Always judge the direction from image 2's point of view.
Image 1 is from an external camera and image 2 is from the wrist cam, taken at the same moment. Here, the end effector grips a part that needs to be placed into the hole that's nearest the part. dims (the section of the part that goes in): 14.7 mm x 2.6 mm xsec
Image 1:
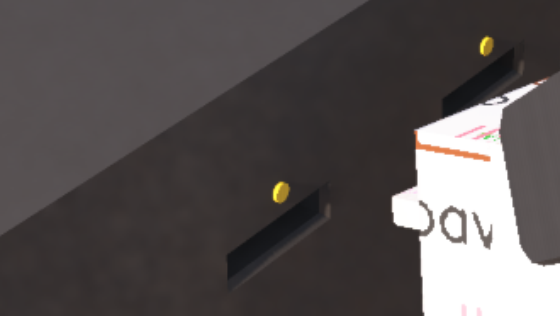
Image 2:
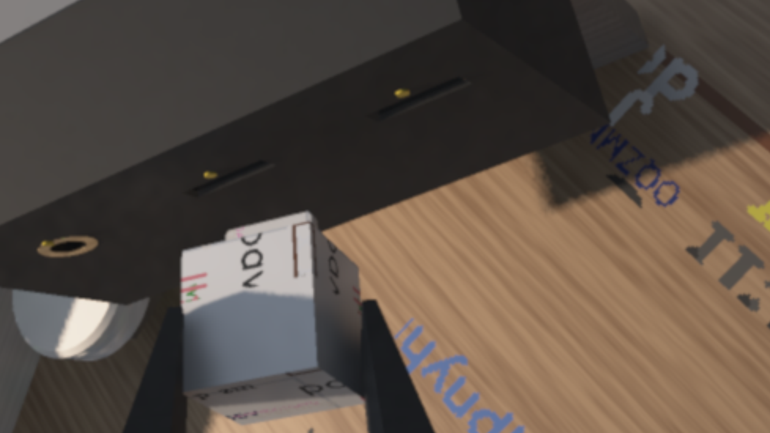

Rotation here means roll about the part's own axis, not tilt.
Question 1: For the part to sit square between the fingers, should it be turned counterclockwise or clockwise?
clockwise

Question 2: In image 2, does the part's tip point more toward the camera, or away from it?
away
